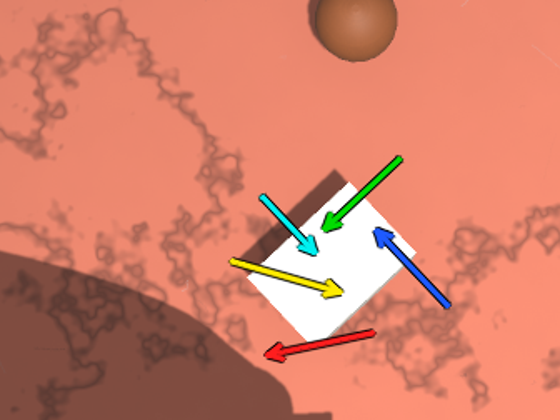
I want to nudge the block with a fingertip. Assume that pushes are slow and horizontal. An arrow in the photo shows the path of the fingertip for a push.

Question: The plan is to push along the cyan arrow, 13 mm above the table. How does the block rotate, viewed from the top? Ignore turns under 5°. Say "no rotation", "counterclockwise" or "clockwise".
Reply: no rotation
